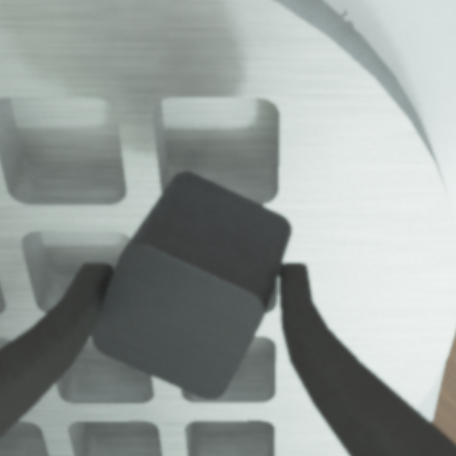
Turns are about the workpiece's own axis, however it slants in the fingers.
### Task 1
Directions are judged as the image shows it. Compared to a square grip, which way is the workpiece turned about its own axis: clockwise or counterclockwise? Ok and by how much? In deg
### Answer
22.5° clockwise
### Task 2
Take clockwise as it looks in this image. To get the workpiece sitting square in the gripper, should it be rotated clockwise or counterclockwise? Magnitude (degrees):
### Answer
22.5° counterclockwise
